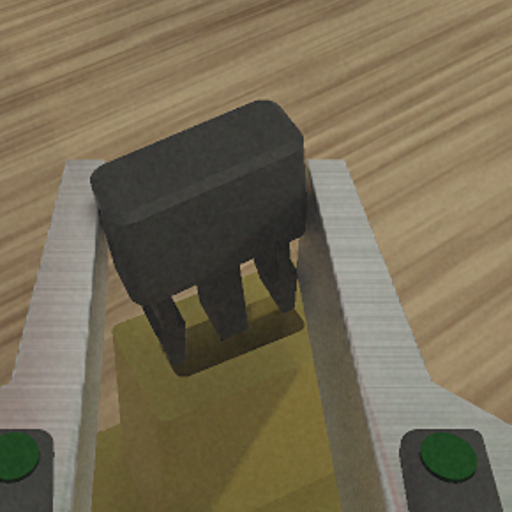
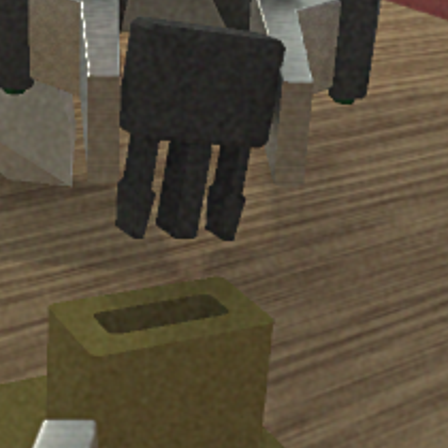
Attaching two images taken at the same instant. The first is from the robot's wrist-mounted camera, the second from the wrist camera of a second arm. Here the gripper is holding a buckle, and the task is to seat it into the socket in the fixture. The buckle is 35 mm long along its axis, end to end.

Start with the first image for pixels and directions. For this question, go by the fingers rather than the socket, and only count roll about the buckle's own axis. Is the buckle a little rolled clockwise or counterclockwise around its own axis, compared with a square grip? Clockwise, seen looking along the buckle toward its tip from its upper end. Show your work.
Across its tip, its midline runs from (162, 345) to (283, 289)
Square in the fingers, that would run from (157, 322) to (291, 311)
So it's rolled about 24° counterclockwise
Answer: Counterclockwise

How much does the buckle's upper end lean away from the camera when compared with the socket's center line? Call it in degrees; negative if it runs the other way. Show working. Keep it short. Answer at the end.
If it were straight, the buckle would be seen about 41° from end-on
It's seen about 33° from end-on
Its upper end leans 41 - 33 = 8° toward the camera, so its tip points away from the camera
Answer: -8

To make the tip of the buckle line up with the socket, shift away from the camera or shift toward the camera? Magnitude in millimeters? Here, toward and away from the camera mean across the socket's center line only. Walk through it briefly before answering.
The first image: tip at (224, 317), socket at (232, 333)
The second image: tip at (175, 233), socket at (162, 313)
Let g be the gap along the axis, d the offset away from the first image's camera, and s the offset to the right in the first image
s ≈ -1.3 mm
In the first image it looks 2.3 mm out along the axis: 0.64 g + 0.77 d + 0.01 s = 2.3
In the second image it looks 13.7 mm out along the axis: 0.89 g - 0.46 d = 13.7
Solving: g = 11.9 mm, d = -6.8 mm
Answer: Away, 6.8 mm

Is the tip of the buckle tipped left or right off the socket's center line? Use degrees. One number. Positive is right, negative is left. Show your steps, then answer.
Tip at (224, 317)
30 mm back along its center line: (200, 179)
If it were straight, that would be at (225, 154)
The difference has a component of 24.4 px left
At about 8.08 px/mm, that's 24.4 / 8.08 = 3.0 mm
Its upper end leans asin(3.0 / 30) = 6° that way, so its tip points right
Answer: 6
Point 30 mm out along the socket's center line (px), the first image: (235, 188)
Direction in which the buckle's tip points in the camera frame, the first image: [0.14, 0.75, 0.65]
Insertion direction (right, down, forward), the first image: [0.03, 0.84, 0.54]
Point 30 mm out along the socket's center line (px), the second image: (173, 144)
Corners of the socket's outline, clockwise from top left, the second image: (90, 313), (209, 293), (232, 313), (111, 335)
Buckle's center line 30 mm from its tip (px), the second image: (205, 58)
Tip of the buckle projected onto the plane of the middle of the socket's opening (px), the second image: (171, 295)
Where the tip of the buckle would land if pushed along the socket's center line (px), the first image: (223, 370)
